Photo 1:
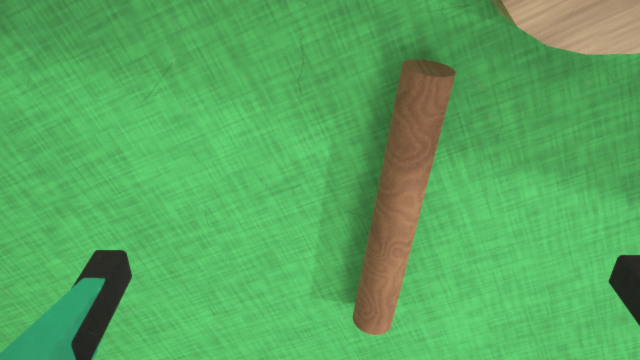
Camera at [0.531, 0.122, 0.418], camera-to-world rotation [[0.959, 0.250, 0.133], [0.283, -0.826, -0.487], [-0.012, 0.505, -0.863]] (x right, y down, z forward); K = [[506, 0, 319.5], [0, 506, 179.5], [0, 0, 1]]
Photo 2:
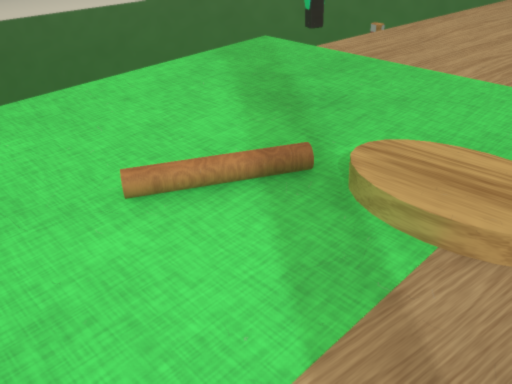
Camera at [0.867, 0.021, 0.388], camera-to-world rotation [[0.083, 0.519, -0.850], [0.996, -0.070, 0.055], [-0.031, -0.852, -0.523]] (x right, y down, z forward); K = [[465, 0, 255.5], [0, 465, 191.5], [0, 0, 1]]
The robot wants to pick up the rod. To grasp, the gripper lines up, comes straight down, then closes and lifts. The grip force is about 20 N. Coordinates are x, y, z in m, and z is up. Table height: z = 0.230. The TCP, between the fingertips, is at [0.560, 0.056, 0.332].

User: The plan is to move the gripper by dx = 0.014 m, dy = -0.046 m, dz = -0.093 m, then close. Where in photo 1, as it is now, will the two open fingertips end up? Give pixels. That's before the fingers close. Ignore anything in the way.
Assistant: [226, 210] and [472, 212]

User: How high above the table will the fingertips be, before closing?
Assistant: 0.009 m

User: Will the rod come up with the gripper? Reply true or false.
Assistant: true

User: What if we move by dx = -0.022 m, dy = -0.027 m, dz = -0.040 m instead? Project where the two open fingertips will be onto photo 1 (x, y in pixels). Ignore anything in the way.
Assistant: [92, 229] and [433, 232]

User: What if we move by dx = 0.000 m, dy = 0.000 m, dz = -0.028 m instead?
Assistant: [165, 196] and [560, 199]

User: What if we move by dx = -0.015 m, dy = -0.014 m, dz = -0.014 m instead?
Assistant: [84, 254] and [499, 258]
